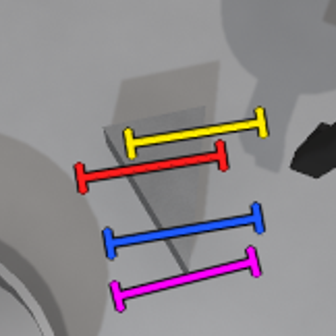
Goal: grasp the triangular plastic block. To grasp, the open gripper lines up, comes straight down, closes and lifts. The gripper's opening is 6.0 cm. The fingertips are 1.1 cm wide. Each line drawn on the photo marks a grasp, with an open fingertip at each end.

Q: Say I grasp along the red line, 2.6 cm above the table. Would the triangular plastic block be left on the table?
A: No.
